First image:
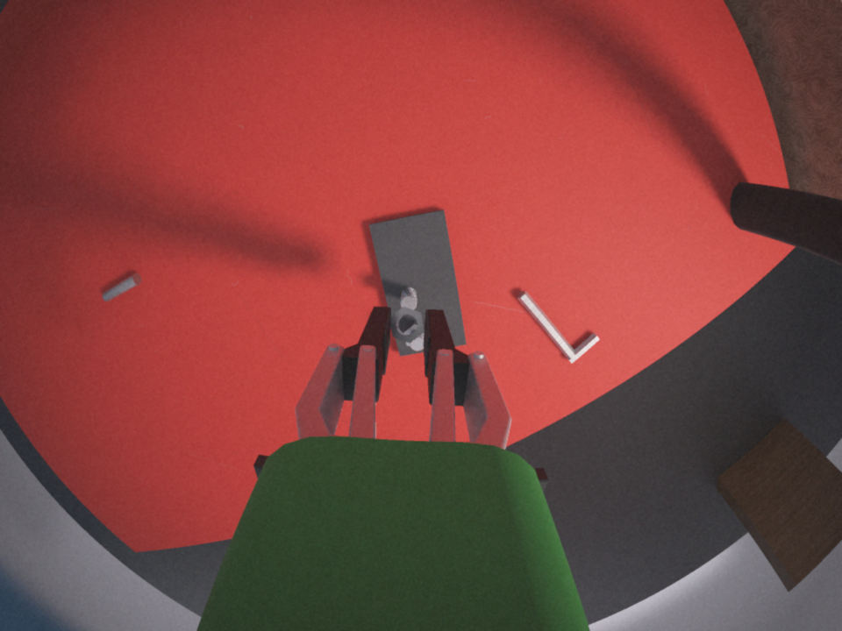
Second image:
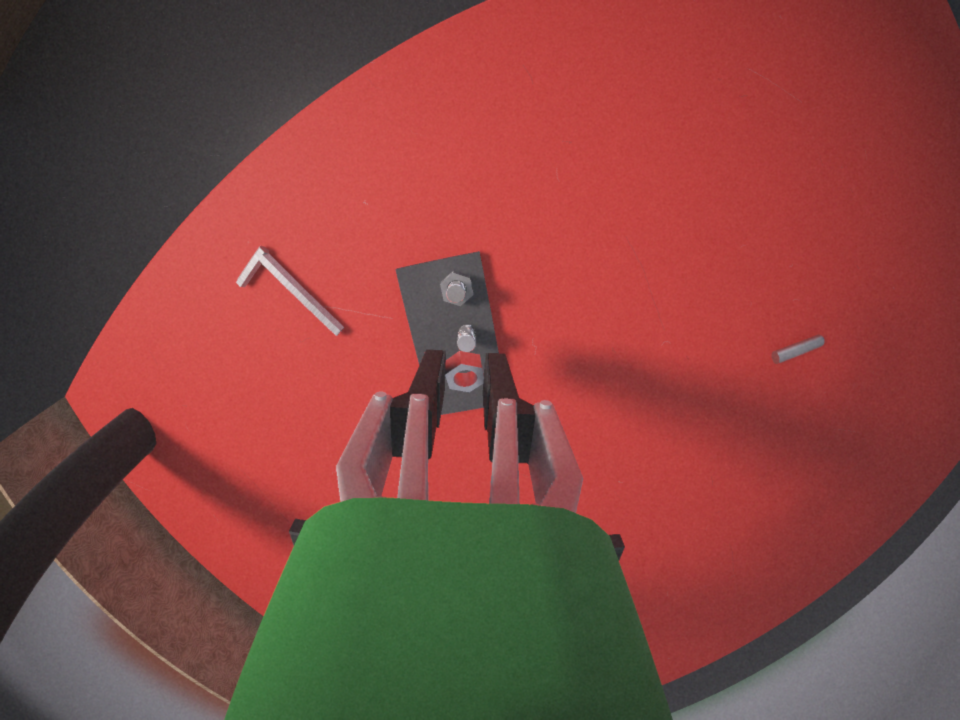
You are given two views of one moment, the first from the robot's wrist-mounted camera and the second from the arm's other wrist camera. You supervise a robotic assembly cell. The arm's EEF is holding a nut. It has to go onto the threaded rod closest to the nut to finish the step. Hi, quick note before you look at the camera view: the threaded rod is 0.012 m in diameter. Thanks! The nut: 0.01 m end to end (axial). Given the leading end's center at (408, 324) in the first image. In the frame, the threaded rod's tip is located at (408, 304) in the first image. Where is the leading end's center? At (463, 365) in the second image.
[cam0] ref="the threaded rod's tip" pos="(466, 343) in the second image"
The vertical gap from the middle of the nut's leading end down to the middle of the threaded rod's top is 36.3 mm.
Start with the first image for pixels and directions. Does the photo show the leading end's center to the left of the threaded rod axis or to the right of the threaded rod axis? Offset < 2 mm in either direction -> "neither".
neither

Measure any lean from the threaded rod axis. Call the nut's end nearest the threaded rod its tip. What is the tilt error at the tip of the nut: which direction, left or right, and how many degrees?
Right, 6.3°

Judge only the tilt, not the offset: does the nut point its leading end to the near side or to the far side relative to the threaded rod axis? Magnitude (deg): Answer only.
22.1° to the far side

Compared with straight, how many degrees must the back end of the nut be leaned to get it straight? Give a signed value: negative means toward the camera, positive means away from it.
+22.1°

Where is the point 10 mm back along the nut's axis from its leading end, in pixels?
(406, 324)

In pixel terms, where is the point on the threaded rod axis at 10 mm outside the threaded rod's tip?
(408, 309)

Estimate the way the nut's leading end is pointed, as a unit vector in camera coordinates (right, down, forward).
[0.06, 0.03, 1.00]

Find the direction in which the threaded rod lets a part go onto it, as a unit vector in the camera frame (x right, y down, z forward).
[-0.02, -0.35, 0.94]

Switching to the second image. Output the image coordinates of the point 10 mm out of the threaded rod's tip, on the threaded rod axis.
(466, 349)

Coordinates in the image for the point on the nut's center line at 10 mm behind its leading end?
(465, 378)

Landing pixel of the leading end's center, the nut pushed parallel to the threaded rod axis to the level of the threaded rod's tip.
(465, 343)

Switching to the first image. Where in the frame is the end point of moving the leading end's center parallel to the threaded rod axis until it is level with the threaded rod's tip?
(409, 304)

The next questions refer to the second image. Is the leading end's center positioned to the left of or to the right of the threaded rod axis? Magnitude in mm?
0.7 mm left
